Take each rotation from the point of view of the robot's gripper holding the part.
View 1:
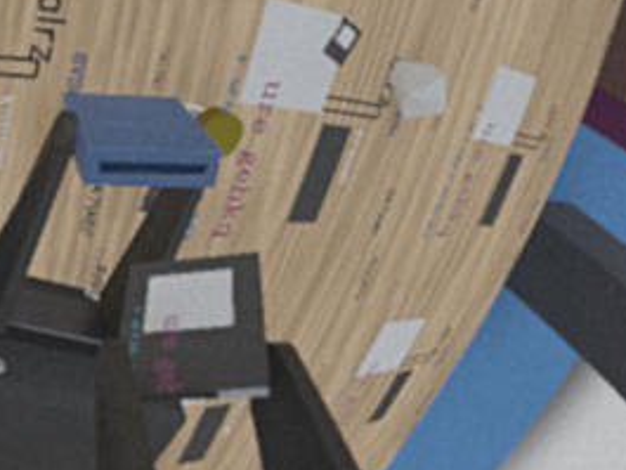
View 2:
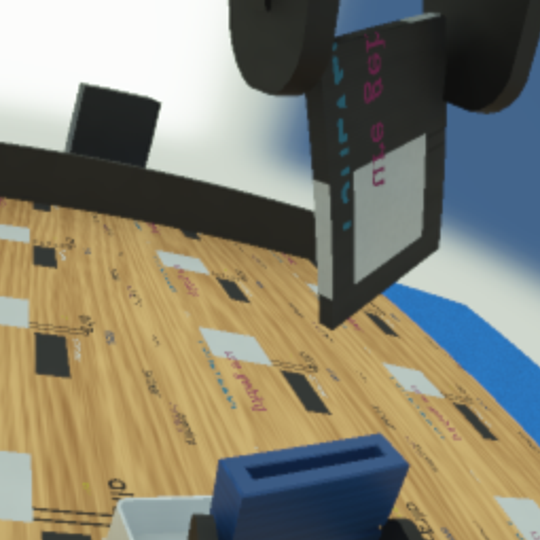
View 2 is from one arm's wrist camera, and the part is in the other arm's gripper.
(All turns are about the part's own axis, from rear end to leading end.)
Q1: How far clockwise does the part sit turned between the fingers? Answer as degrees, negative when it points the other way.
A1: -20.5
